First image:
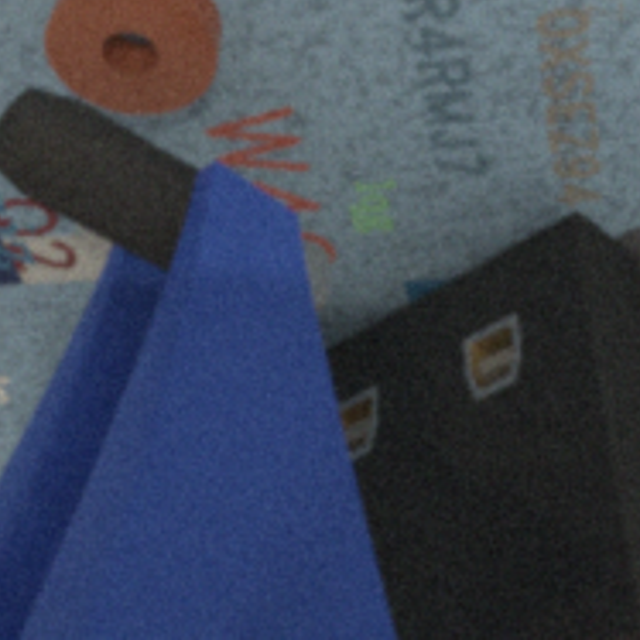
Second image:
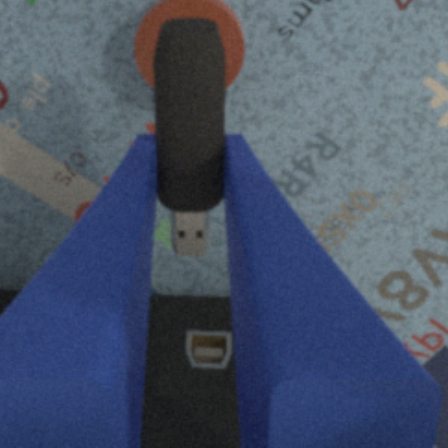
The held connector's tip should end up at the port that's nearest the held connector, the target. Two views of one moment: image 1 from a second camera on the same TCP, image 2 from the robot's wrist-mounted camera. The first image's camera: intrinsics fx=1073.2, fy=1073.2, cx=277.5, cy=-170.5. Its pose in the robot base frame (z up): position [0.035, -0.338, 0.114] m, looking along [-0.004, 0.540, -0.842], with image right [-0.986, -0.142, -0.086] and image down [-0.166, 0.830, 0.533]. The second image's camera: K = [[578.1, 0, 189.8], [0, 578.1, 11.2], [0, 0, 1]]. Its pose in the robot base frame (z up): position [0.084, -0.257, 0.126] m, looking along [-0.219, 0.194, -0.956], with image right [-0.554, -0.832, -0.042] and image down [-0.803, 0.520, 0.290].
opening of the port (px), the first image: [492, 357]
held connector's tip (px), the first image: [311, 291]
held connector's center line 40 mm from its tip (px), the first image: [66, 155]
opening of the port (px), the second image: [208, 349]
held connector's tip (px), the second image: [190, 244]
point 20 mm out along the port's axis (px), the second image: [209, 276]
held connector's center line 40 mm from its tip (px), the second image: [189, 68]
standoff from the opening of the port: 32 mm
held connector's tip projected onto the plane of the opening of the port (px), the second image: [190, 364]
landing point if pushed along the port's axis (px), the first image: [474, 396]
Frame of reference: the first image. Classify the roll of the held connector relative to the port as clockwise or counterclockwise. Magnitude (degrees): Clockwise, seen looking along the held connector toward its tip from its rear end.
counterclockwise, 2°
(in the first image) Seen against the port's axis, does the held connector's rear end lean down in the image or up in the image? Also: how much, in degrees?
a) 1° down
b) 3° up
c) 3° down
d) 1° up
c
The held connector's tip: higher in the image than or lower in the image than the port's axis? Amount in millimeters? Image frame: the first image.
lower, 6 mm
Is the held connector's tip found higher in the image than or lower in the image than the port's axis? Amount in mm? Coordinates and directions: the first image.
lower, 6 mm
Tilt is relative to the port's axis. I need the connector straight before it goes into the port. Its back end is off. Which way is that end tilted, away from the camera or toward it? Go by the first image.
Toward the camera.
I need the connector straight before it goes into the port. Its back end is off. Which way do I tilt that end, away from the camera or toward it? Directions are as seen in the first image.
Away from the camera.
